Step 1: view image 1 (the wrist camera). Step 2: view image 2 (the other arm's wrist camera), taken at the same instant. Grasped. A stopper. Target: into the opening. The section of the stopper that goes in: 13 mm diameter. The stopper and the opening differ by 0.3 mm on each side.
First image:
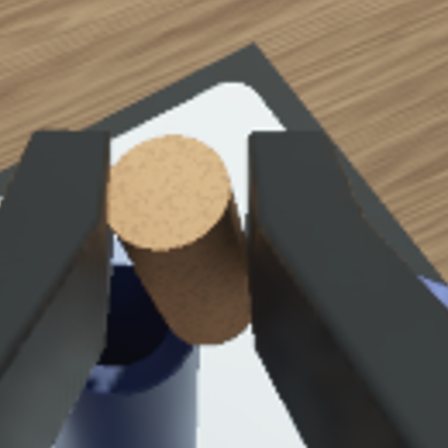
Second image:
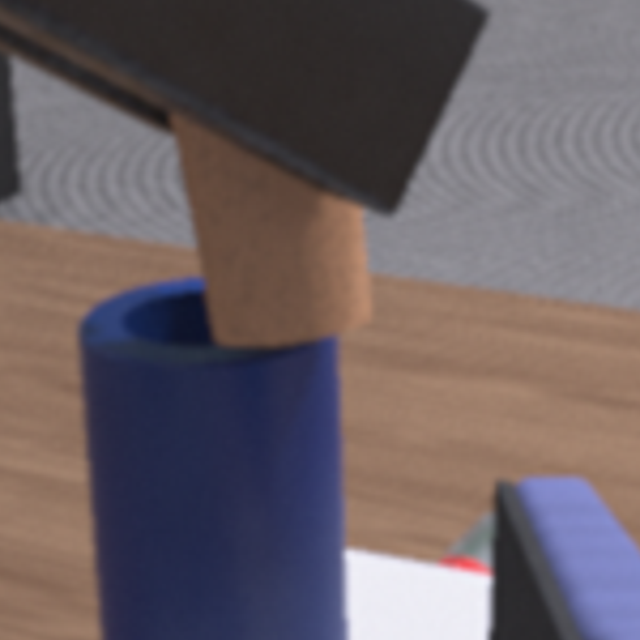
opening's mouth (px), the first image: (115, 314)
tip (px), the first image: (210, 301)
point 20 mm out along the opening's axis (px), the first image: (109, 235)
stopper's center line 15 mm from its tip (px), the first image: (187, 243)
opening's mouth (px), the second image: (207, 316)
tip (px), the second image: (293, 327)
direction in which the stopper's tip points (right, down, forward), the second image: [0.15, 0.98, 0.12]
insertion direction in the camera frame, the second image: [0.06, 0.96, 0.29]
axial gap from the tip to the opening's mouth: 2 mm
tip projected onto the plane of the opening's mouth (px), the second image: (294, 355)
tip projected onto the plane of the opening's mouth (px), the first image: (210, 309)

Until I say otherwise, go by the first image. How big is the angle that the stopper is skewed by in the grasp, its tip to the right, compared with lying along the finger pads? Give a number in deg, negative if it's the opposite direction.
11.2

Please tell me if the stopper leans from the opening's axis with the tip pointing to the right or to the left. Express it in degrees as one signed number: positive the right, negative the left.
11.2

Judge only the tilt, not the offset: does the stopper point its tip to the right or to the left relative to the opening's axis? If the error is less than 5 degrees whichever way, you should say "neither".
right

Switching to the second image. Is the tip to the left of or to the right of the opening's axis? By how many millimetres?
7 mm right

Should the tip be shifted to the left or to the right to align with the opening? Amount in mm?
7 mm left
